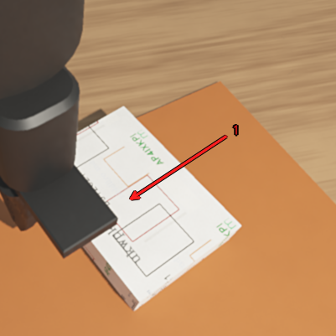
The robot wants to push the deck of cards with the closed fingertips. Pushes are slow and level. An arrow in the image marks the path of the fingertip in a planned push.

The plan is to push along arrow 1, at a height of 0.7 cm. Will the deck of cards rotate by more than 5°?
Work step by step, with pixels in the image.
The push goes from (225, 136) to (131, 198).
In the image, it goes mostly left.
The center of mass is at (128, 200).
The push's line passes through the center of mass.
Pushing left, through the center of mass, slides it with almost no turn.
Answer: No.
